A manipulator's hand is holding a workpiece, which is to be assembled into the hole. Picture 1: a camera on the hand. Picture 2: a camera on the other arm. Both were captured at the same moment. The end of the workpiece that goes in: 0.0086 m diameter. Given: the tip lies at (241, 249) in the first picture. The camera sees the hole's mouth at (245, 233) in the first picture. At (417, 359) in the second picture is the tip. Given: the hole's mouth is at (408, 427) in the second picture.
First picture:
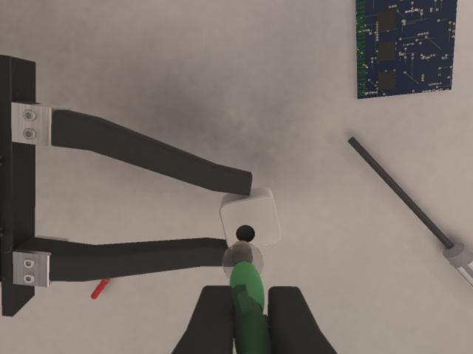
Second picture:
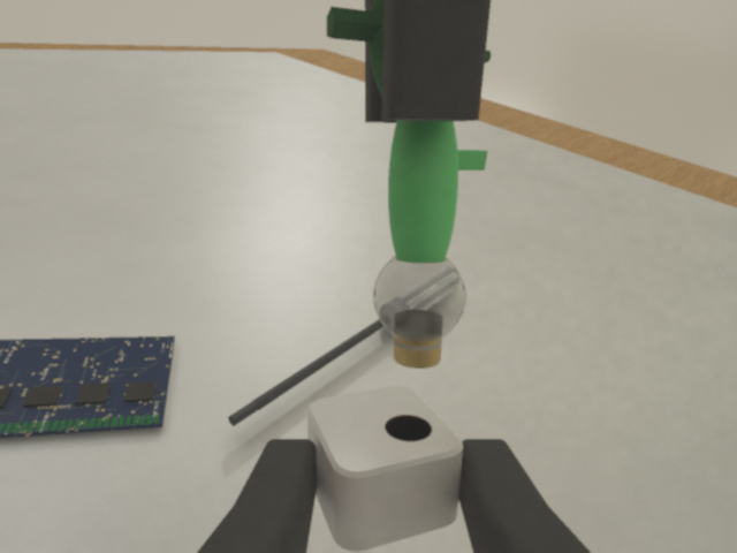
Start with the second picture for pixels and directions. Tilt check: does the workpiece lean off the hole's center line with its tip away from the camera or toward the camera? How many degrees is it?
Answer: Toward, 3°

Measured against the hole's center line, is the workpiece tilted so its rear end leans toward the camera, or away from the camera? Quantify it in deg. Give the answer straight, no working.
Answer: Away, 3°

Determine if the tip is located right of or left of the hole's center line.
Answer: Right

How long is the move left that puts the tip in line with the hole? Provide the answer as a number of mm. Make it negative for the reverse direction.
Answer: 1.1

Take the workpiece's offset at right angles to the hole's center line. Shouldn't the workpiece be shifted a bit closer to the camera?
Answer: No

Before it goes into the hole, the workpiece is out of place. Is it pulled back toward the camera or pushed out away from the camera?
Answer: Pulled back

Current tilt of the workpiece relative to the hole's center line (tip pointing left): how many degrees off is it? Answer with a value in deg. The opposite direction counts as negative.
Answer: -1

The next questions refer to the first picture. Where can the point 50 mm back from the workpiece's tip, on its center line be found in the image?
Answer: (251, 328)

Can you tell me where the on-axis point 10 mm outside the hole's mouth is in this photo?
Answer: (245, 242)

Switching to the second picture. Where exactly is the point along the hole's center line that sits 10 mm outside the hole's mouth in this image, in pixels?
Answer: (410, 381)

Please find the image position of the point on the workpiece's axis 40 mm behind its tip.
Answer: (424, 132)

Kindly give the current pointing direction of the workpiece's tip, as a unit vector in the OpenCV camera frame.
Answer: [-0.01, 0.97, 0.22]

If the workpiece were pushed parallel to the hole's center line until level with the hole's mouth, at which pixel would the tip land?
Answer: (413, 433)

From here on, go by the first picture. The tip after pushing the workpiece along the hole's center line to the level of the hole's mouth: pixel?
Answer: (241, 235)
